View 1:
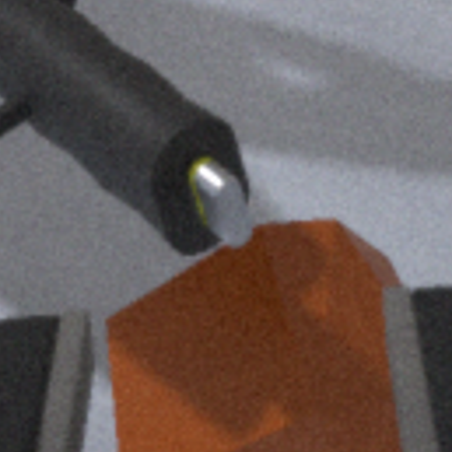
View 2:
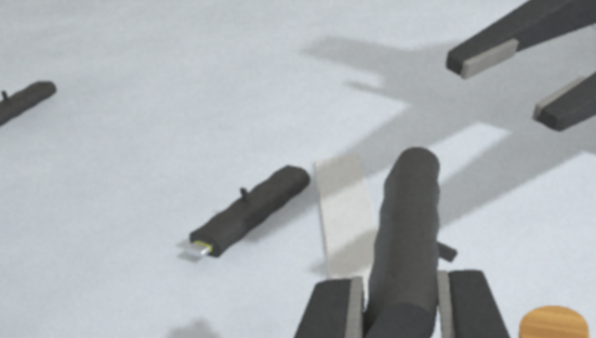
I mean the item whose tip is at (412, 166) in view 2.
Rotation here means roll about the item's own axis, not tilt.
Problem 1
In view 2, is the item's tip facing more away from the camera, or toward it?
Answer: Away
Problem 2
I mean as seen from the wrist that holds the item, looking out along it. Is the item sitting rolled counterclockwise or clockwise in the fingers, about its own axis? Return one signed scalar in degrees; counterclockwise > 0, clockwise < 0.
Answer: -31
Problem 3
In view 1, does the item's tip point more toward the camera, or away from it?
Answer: Toward
